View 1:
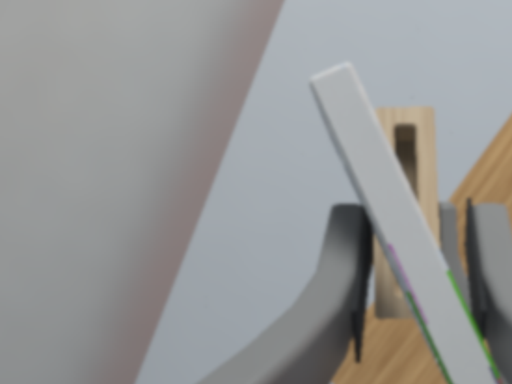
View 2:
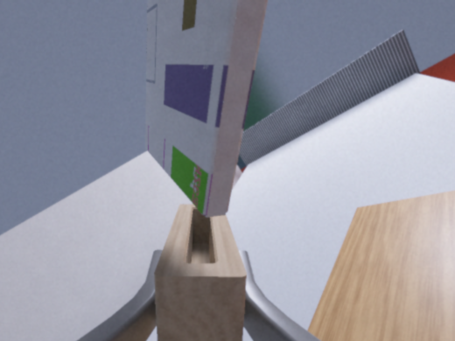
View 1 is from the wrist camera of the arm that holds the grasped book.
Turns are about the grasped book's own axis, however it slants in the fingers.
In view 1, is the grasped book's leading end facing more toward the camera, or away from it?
Away
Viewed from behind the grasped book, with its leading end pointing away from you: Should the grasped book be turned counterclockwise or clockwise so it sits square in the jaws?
Clockwise
